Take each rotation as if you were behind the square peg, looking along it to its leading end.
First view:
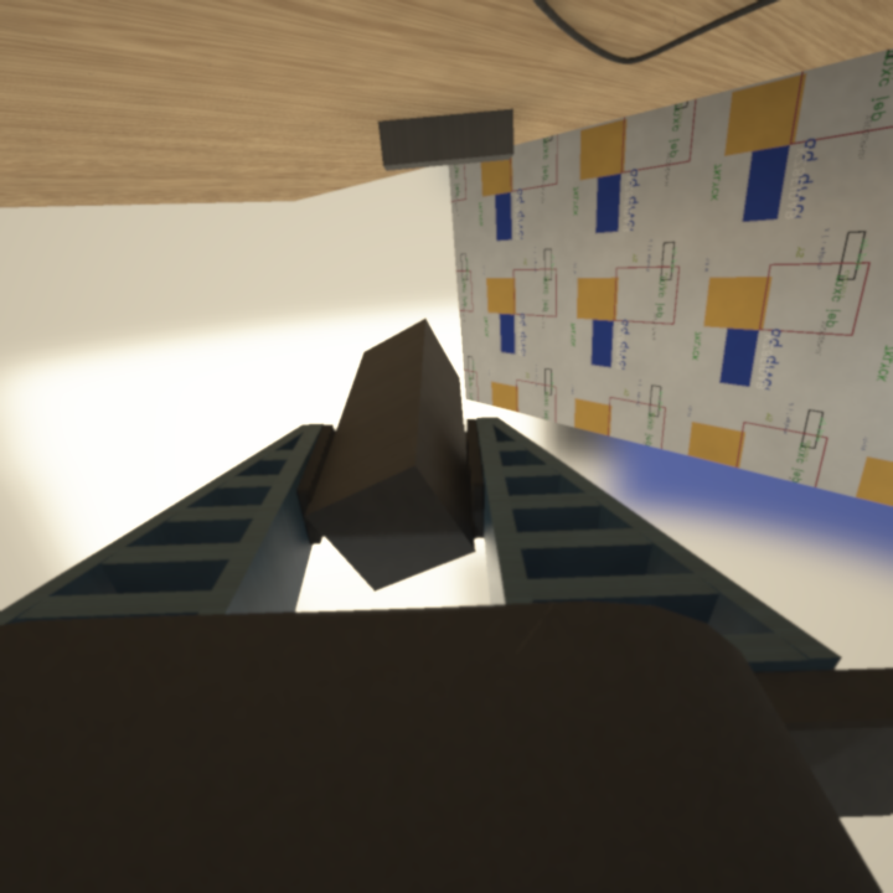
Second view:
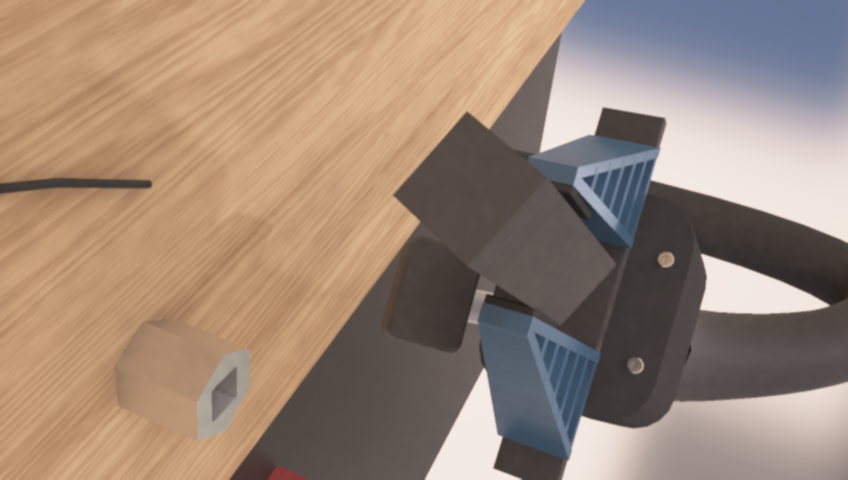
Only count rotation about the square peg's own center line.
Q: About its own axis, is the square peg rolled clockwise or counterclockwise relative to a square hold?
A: Counterclockwise

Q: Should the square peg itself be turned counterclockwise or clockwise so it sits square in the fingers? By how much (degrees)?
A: 26° clockwise
